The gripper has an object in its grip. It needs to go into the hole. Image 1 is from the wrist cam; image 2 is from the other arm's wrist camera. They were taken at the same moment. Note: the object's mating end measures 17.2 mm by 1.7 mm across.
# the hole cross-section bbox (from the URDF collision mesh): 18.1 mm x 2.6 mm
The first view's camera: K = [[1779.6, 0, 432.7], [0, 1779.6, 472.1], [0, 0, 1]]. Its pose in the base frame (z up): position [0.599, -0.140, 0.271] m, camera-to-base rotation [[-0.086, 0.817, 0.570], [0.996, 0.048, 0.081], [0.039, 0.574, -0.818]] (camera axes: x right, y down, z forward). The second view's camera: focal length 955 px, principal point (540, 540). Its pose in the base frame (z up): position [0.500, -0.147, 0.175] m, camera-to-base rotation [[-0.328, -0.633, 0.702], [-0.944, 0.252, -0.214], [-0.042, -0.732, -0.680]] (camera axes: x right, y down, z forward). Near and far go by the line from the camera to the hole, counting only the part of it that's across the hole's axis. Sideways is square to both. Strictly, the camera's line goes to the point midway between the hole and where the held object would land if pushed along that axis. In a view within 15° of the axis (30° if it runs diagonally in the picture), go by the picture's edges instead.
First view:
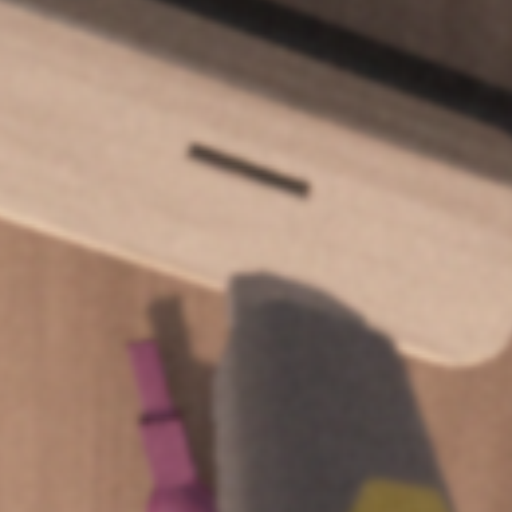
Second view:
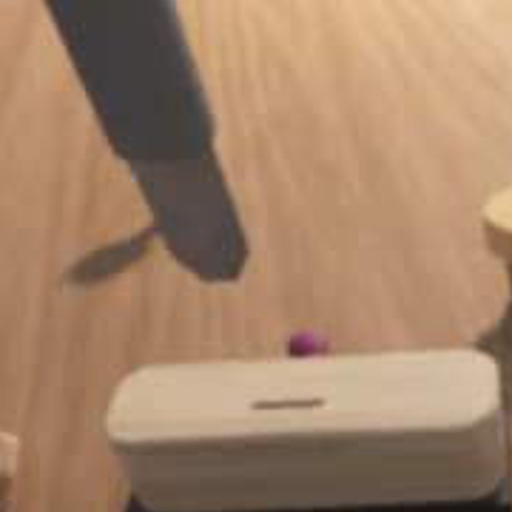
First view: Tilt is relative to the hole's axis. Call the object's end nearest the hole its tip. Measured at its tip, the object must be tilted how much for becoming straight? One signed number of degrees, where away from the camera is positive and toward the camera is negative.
-6°
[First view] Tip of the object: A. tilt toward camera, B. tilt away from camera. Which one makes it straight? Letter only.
A
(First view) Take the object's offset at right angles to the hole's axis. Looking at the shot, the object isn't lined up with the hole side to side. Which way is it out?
Right
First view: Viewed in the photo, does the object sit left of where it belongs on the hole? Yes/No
No
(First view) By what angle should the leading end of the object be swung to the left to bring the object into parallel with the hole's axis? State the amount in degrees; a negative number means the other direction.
-2
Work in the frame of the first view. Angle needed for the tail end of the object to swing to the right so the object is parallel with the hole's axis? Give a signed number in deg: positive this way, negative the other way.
-2
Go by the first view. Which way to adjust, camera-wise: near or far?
Near.
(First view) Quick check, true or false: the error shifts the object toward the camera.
False
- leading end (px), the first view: (292, 282)
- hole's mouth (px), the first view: (250, 170)
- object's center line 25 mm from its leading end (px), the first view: (304, 346)
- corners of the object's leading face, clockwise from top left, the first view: (265, 270), (321, 287), (319, 294), (263, 276)
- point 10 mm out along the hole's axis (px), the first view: (250, 194)
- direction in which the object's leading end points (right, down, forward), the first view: [-0.13, -0.39, 0.91]
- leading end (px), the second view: (222, 280)
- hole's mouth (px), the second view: (287, 404)
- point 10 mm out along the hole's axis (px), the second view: (277, 373)
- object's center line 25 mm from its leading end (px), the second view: (183, 182)
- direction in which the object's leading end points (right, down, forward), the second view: [0.04, 0.56, 0.83]
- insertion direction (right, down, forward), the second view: [0.04, 0.64, 0.76]
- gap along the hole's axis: 37 mm
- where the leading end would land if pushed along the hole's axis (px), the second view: (265, 405)
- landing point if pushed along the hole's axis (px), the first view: (288, 183)
